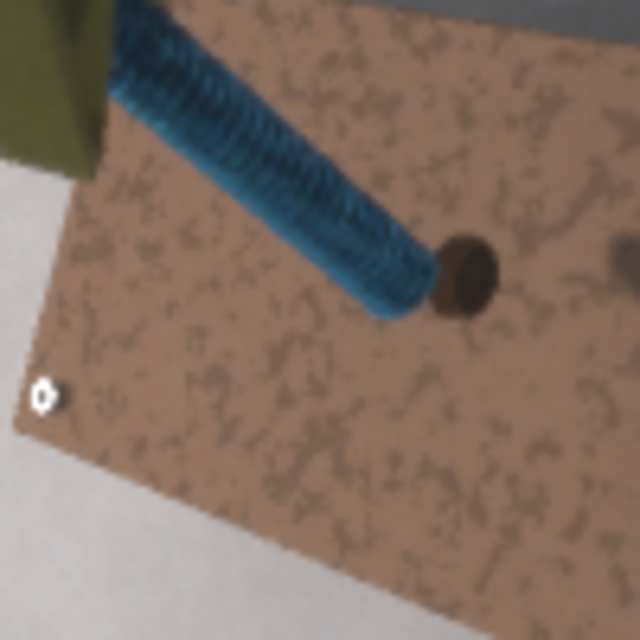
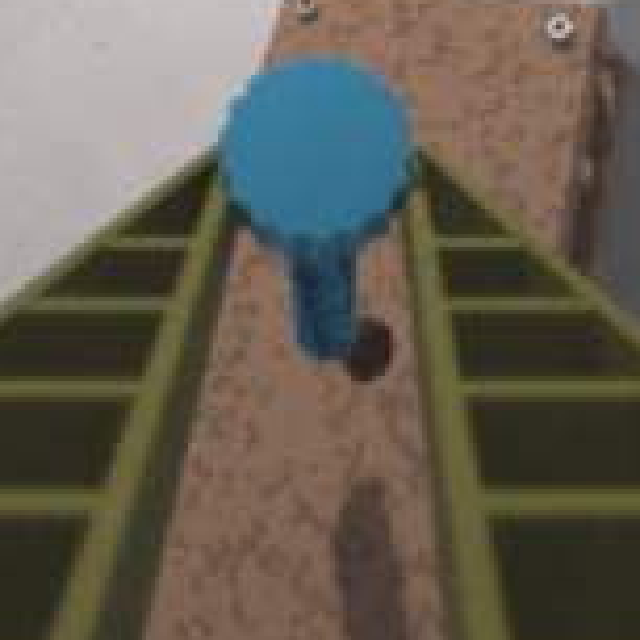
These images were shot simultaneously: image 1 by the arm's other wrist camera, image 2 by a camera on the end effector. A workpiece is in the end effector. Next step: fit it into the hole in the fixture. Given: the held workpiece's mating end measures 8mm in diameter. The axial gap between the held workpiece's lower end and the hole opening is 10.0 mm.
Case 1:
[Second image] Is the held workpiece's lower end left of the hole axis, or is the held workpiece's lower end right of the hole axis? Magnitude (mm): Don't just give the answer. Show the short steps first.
Tip at [325, 331], hole at [365, 348]
Gap along the axis ≈ 10.0 mm
Pushed straight in, it lands at [351, 352]
Its miss has a component of 14.0 px left
Scale that way ≈ 6.85 px/mm
Offset = 14.0 / 6.85 = 2.0 mm
Answer: Left, 2.0 mm
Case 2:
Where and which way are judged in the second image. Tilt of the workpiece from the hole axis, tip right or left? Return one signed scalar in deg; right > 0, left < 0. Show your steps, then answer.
Tip at [325, 331]
50 mm back along its center line: [316, 162]
If it were straight, that would be at [143, 190]
The difference has a component of 160.5 px right
At about 9.1 px/mm, that's 160.5 / 9.1 = 17.6 mm
Its tail end leans asin(17.6 / 50) = 21° that way, so its tip points left
Answer: -21
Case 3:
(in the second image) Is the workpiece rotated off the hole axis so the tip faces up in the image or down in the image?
Down
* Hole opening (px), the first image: [461, 277]
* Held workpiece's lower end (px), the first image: [403, 284]
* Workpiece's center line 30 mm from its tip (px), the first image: [198, 107]
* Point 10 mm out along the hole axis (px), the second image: [339, 327]
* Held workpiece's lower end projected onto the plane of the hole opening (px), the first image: [463, 298]
